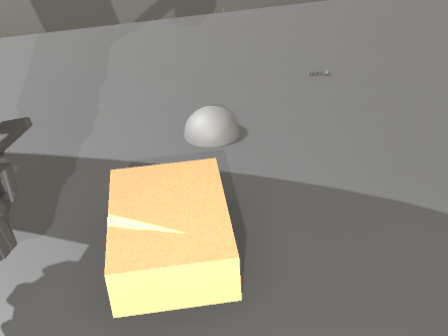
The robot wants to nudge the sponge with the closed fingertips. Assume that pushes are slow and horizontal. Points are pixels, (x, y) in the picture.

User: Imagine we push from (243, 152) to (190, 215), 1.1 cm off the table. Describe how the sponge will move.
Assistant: It slides along with almost no turn.
